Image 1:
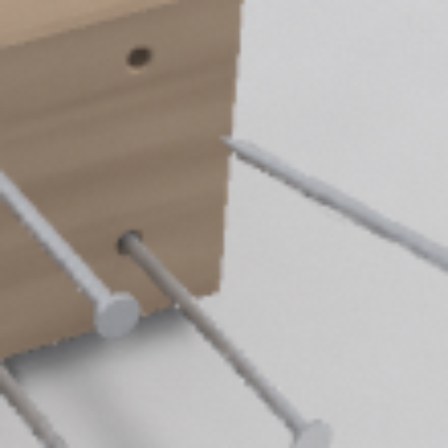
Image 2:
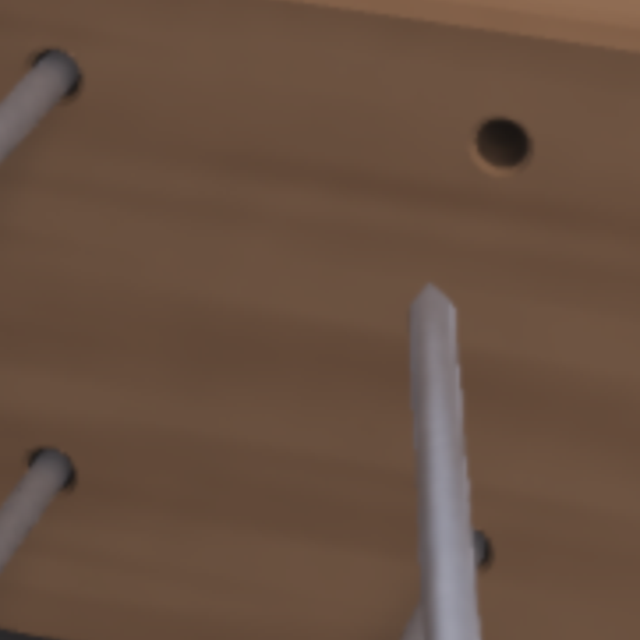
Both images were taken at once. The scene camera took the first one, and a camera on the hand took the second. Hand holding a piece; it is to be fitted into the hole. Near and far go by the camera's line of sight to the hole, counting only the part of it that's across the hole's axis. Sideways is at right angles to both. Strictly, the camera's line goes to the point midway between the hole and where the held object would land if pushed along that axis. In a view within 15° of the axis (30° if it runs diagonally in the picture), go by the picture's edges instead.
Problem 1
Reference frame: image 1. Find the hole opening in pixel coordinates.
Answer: [140, 59]
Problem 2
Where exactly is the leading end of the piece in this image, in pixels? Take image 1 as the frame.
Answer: [222, 138]
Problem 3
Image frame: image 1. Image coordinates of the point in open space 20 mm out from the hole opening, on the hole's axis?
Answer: [222, 140]
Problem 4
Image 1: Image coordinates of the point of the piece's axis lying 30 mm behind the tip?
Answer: [412, 242]
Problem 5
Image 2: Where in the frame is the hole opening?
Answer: [500, 146]
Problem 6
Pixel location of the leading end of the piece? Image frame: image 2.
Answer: [429, 285]
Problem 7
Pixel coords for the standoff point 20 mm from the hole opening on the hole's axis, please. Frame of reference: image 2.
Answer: [419, 286]
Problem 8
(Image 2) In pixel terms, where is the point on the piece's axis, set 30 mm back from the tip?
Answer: [446, 554]
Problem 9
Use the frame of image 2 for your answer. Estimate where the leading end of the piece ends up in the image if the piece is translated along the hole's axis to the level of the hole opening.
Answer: [507, 149]
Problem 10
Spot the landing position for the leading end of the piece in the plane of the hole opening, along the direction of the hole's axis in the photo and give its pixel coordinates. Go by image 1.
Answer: [142, 59]
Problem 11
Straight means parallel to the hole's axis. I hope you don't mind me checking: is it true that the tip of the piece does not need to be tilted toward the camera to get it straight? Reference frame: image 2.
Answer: No
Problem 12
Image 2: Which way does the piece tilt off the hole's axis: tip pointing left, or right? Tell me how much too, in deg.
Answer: left, 13°
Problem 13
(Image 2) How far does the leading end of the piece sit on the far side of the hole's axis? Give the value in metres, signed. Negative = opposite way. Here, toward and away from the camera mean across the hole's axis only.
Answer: 0.000
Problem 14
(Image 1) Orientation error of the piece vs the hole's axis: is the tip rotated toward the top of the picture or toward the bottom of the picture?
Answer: down
